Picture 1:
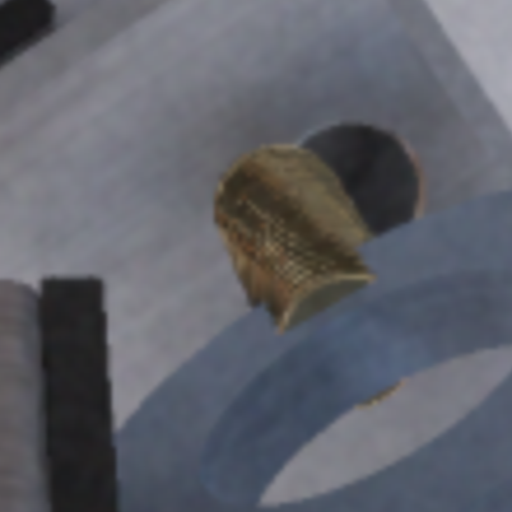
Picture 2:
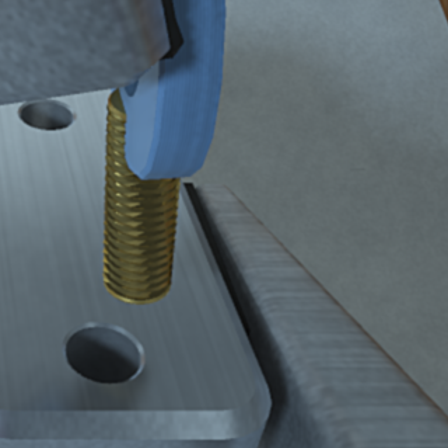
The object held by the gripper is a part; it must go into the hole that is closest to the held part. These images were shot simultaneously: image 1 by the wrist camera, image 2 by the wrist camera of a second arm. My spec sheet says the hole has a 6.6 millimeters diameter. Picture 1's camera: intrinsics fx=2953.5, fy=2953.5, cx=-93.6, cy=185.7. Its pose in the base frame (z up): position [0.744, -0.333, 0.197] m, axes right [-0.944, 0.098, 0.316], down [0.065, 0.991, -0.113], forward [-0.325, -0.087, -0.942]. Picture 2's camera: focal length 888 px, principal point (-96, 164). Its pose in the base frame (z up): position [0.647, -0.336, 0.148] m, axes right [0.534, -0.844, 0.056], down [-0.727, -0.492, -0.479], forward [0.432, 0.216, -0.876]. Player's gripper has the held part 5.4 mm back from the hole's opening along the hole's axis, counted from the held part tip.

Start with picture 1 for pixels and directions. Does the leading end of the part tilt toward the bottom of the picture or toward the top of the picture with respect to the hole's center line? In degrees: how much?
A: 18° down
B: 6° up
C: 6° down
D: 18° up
B
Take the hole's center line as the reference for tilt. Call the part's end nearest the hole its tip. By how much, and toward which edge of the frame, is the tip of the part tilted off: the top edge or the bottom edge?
6° toward the top edge
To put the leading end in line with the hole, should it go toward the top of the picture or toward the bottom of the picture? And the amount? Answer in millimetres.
0.5 mm down
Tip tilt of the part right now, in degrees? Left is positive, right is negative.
+2°
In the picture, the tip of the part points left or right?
left
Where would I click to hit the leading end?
(276, 204)
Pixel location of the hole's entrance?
(350, 193)
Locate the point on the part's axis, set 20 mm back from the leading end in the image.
(355, 355)
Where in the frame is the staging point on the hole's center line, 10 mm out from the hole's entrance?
(383, 236)
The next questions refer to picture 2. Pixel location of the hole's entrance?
(103, 351)
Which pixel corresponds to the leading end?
(136, 283)
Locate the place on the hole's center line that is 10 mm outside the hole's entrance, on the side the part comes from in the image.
(119, 268)
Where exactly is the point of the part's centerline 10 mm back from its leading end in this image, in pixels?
(141, 191)
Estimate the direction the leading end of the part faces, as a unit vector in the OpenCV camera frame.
[0.11, 0.82, 0.56]
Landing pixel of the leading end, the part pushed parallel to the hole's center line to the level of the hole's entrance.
(127, 326)
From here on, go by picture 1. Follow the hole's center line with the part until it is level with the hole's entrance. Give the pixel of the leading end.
(262, 182)
